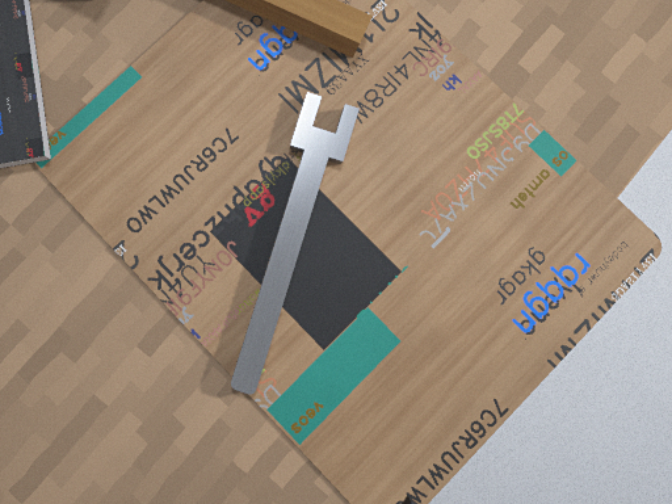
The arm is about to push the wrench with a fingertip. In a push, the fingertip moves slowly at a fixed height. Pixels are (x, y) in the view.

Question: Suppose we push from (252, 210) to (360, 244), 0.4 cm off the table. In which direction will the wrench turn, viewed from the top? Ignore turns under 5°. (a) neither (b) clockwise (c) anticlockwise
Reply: b
